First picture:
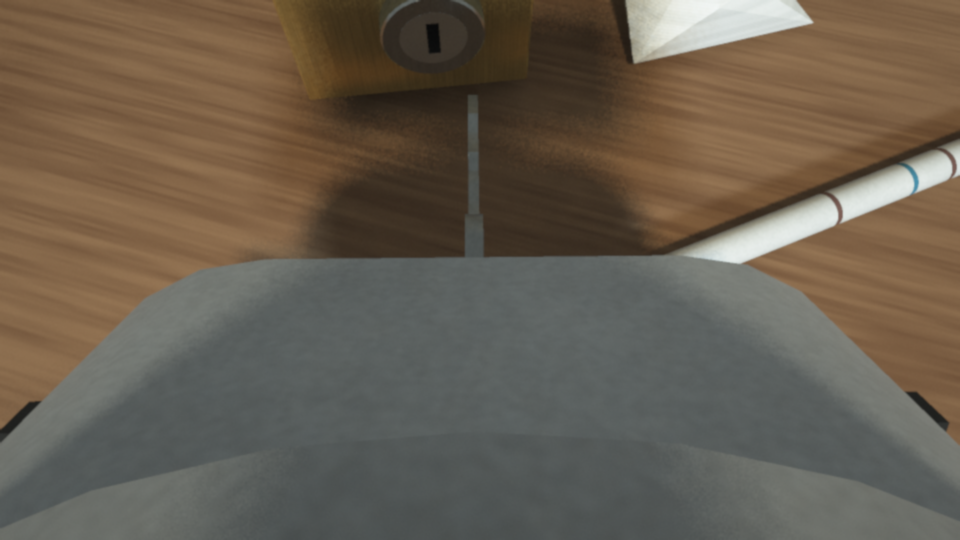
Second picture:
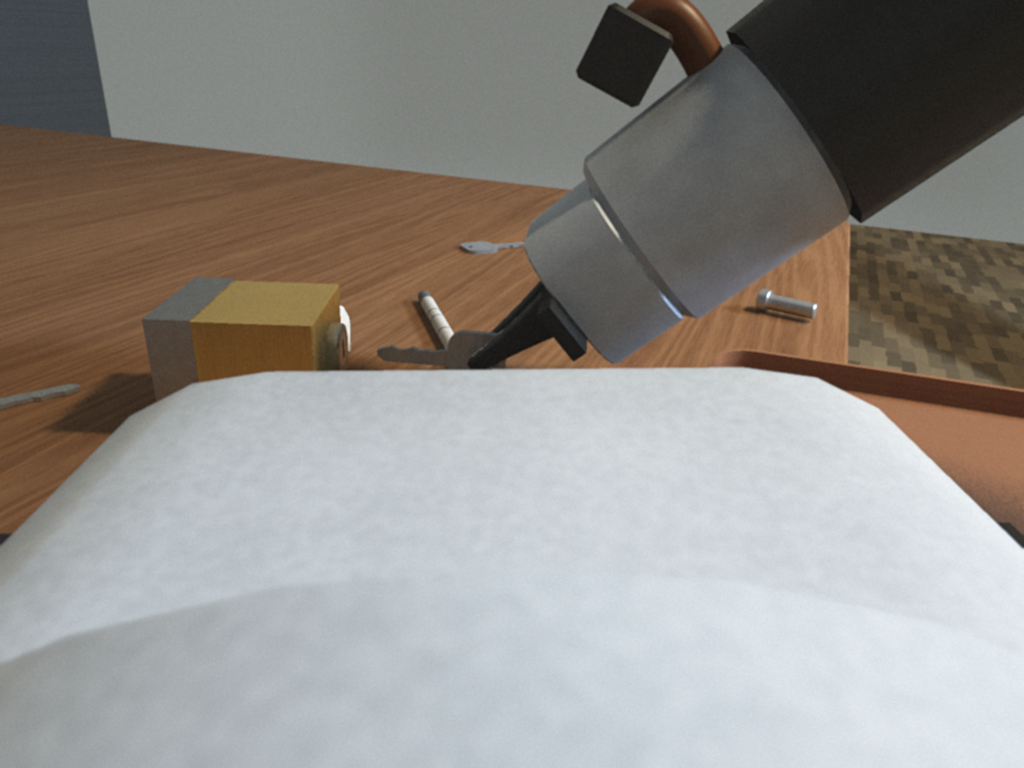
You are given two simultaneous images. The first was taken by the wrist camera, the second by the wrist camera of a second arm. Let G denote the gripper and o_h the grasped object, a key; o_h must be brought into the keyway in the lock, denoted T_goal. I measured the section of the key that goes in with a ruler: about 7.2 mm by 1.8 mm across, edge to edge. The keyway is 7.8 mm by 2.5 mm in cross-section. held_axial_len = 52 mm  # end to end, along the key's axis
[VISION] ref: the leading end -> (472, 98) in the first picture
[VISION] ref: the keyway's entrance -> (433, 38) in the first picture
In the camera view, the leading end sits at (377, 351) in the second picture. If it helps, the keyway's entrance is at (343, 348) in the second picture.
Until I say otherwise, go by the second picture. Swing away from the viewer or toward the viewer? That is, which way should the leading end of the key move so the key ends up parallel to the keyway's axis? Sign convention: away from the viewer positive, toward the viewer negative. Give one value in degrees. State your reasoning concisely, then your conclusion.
If it were straight, the key would be seen about 81° from end-on
It's seen about 76° from end-on
Its back end leans 81 - 76 = 5° toward the viewer, so its leading end points away from the viewer
Answer: -5
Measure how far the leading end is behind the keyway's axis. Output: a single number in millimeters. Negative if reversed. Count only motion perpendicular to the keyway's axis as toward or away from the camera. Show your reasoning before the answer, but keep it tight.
The second picture: leading end at (377, 351), keyway at (343, 348)
The first picture: leading end at (472, 98), keyway at (433, 38)
Let g be the gap along the axis, d the offset away from the second picture's camera, and s the offset downward in the second picture
s ≈ 0.8 mm
In the second picture it looks 13.6 mm out along the axis: 0.98 g + 0.2 d = 13.6
In the first picture it looks 6.1 mm across the axis (right is positive): 0.92 d - 0.4 s = 6.1
Solving: g = 12.5 mm, d = 7.0 mm
Answer: 7.0
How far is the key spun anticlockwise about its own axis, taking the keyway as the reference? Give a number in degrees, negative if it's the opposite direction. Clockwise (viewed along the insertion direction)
-1
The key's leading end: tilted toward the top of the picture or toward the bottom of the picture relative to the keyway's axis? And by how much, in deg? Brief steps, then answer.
Leading end at (377, 351)
50 mm back along its center line: (500, 361)
If it were straight, that would be at (500, 355)
The difference has a component of 5.5 px toward the bottom of the picture
At about 2.47 px/mm, that's 5.5 / 2.47 = 2.2 mm
Its back end leans asin(2.2 / 50) = 3° that way, so its leading end points toward the top of the picture
Answer: up, 3°
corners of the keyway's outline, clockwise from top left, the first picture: (425, 24), (438, 22), (441, 52), (428, 53)
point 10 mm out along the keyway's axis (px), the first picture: (438, 79)
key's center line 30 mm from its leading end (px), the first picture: (474, 239)
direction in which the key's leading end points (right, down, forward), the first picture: [-0.01, -0.91, 0.41]
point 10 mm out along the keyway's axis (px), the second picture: (368, 349)
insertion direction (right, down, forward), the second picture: [-1.00, -0.03, -0.03]
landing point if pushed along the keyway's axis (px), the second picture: (346, 350)
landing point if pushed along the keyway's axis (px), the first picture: (465, 48)
